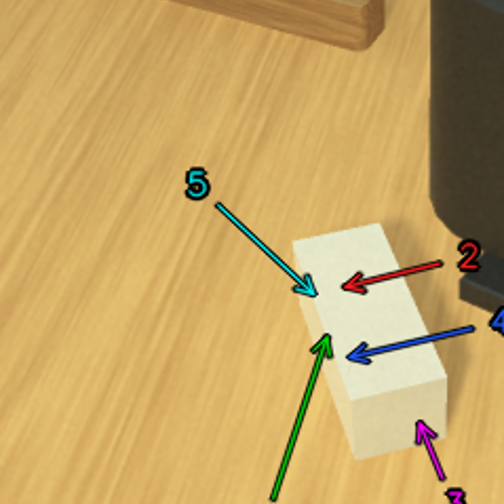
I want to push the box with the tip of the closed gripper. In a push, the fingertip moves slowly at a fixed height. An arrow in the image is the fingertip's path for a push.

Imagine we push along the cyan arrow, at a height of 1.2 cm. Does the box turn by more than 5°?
No.
